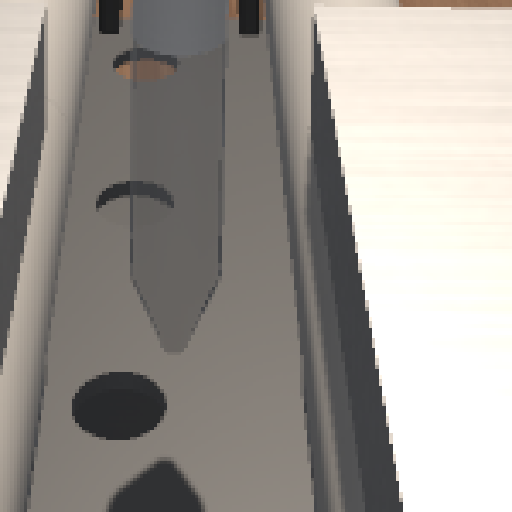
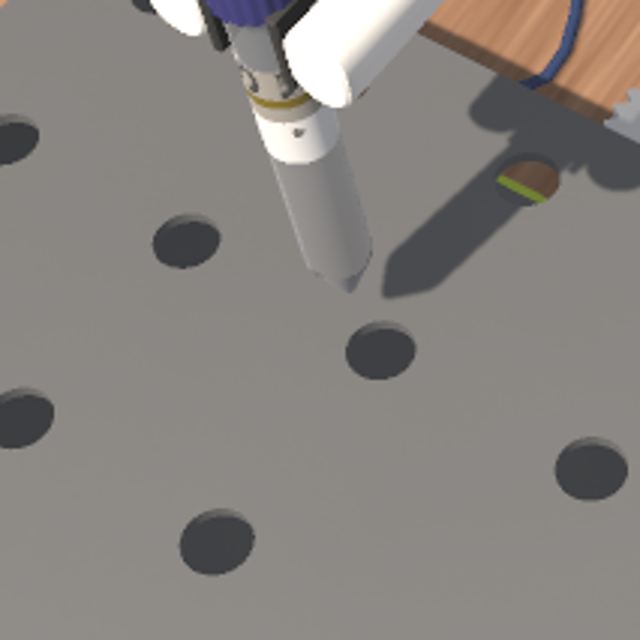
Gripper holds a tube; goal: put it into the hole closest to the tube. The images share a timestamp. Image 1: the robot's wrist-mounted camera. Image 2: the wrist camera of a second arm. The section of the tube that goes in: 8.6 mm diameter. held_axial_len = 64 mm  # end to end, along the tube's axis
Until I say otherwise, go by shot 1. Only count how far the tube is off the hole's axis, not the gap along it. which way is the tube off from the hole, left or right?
right
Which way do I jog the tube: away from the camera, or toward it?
away
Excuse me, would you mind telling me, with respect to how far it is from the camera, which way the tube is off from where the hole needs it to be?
Too near the camera
